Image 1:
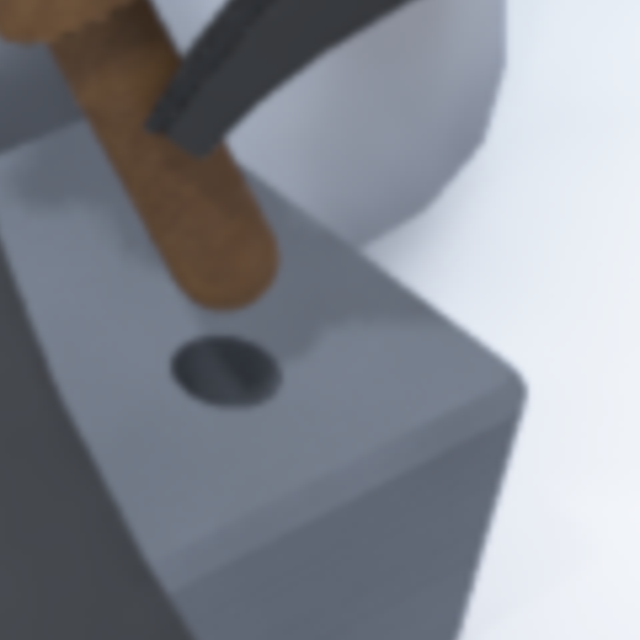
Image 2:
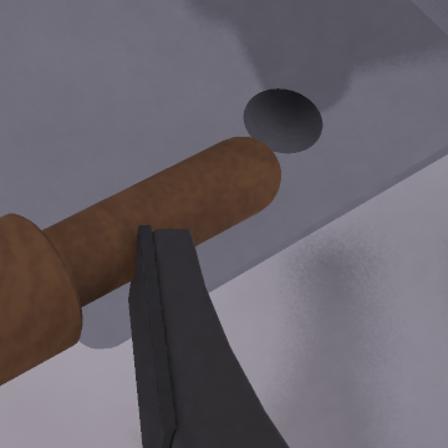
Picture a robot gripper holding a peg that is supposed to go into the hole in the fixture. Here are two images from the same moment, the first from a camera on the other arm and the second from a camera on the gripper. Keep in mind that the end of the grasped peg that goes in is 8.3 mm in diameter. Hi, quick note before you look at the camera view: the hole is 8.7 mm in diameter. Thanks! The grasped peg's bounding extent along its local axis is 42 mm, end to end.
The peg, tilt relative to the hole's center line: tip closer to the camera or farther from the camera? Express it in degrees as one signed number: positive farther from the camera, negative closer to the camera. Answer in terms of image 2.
-5
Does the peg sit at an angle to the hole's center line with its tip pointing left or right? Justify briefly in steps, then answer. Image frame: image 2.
Tip at [269, 161]
30 mm back along its center line: [31, 284]
If it were straight, that would be at [177, 376]
The difference has a component of 174.2 px left
At about 11.01 px/mm, that's 174.2 / 11.01 = 15.8 mm
Its rear end leans asin(15.8 / 30) = 32° that way, so its tip points right
=> Right
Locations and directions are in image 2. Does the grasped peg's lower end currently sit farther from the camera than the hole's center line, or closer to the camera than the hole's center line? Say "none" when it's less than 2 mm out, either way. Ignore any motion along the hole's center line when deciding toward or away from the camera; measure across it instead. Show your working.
Image 2: tip at [269, 161], hole at [282, 121]
Image 1: tip at [245, 299], hole at [226, 371]
Let g be the gap along the axis, d the offset away from image 2's camera, and s the offset to the right in image 2
s ≈ 0.4 mm
In image 2 it looks 4.3 mm out along the axis: 0.63 g + 0.78 d = 4.3
In image 1 it looks 5.7 mm out along the axis: 0.75 g - 0.63 d - 0.18 s = 5.7
Solving: g = 7.3 mm, d = -0.4 mm
=> none
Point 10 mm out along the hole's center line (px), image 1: [243, 274]
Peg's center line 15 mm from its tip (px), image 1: [163, 143]
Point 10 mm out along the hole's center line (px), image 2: [257, 179]
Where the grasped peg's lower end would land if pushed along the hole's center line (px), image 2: [287, 120]
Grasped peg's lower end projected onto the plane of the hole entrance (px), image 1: [233, 369]
